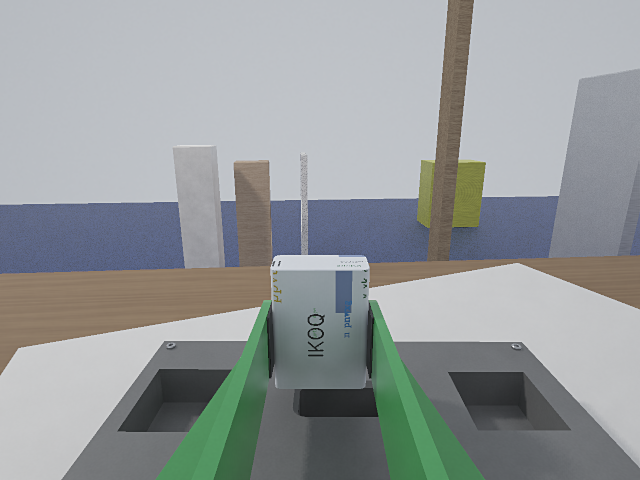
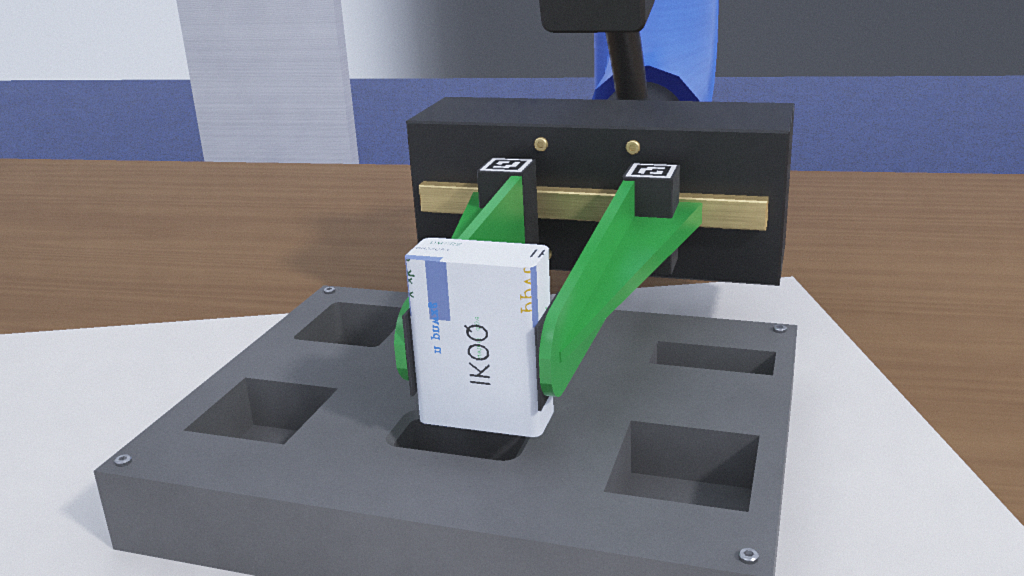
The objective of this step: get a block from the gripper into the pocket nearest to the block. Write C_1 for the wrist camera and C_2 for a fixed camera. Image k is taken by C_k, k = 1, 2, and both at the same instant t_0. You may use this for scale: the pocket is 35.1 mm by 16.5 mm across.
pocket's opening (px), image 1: (343, 397)
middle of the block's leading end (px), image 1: (320, 376)
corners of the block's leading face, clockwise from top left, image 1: (278, 364), (361, 364), (366, 389), (274, 389)
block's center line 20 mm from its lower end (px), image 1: (320, 330)
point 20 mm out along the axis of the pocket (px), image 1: (344, 352)
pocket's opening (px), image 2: (459, 433)
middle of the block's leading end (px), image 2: (486, 416)
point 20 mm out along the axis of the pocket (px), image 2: (454, 369)
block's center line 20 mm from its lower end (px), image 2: (482, 349)
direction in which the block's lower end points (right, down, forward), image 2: [0.04, 0.92, 0.39]
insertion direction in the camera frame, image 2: [0.04, 0.92, 0.39]
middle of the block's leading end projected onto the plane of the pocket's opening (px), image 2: (488, 441)
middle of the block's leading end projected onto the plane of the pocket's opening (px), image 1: (320, 393)

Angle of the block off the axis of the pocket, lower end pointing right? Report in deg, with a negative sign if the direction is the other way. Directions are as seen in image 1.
0.2

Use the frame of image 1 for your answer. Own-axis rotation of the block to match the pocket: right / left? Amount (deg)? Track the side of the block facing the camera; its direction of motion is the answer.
left, 0.3°

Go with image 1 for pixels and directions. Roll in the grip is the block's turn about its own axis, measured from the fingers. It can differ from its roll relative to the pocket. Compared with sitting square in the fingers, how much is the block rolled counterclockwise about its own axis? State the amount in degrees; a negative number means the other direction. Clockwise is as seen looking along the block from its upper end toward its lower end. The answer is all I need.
0.0

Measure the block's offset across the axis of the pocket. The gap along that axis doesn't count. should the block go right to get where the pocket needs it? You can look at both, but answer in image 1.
yes

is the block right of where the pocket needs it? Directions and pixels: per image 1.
no

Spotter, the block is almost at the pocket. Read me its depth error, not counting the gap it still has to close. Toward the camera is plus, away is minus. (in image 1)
-2 mm

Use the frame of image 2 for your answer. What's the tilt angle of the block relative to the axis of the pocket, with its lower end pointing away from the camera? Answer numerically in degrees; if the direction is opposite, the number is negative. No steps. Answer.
0.0

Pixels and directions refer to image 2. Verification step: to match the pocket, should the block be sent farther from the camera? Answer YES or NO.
YES

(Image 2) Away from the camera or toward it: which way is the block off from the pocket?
toward
